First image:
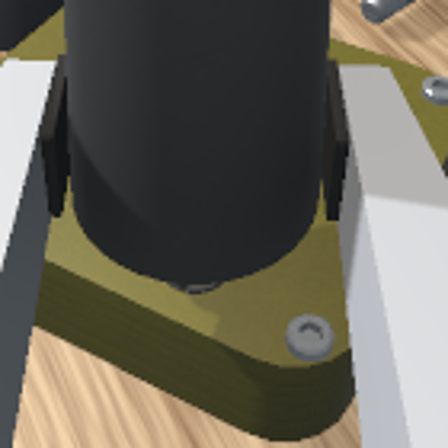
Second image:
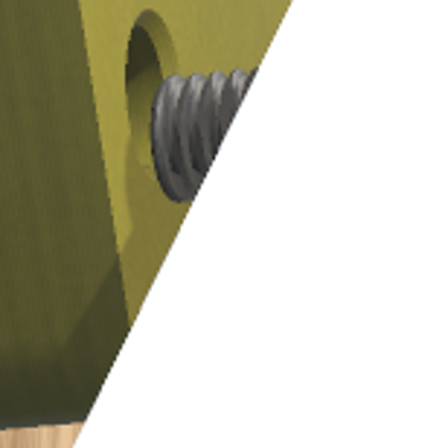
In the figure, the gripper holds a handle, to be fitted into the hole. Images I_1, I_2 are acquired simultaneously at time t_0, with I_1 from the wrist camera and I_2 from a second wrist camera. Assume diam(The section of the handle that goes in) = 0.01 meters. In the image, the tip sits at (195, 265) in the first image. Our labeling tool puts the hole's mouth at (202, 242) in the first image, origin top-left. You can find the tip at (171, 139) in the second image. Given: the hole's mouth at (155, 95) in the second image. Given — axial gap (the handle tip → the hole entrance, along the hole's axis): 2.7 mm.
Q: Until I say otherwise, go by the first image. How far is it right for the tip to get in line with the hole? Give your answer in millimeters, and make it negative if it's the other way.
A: 0.8

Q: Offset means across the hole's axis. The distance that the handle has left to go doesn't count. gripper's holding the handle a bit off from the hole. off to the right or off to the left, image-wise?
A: to the left

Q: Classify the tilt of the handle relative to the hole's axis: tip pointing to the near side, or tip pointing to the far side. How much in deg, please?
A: far side, 1 degree

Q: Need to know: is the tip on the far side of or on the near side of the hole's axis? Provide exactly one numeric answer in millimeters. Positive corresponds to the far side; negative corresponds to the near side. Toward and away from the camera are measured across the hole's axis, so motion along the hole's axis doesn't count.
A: -6.3

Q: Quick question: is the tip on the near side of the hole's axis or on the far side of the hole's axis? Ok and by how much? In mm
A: near side, 6.3 mm
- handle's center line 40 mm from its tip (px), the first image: (197, 21)
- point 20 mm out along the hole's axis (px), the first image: (205, 134)
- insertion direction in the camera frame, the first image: [-0.04, 0.82, 0.56]
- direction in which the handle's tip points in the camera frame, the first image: [-0.02, 0.81, 0.58]
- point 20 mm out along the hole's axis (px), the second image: (402, 70)
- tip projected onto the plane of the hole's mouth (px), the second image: (136, 142)
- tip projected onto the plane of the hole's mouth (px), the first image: (194, 278)

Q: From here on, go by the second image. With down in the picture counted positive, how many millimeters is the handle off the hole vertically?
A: 3.5 mm

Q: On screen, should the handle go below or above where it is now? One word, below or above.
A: above
